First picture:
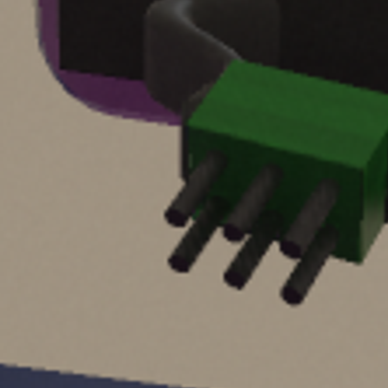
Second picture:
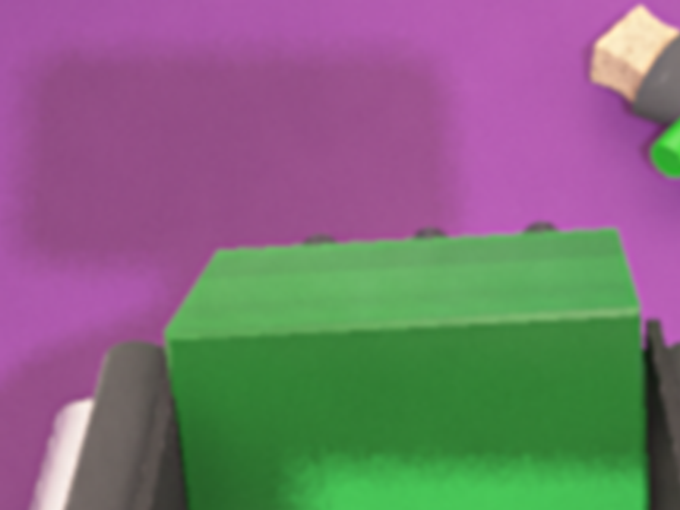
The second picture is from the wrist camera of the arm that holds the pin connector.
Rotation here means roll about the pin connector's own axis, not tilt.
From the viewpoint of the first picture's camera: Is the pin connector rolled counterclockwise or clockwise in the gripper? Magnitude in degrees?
4° clockwise
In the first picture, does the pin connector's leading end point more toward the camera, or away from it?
Toward
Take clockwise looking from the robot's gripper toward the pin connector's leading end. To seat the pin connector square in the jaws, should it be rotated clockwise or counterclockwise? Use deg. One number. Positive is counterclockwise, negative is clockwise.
-4
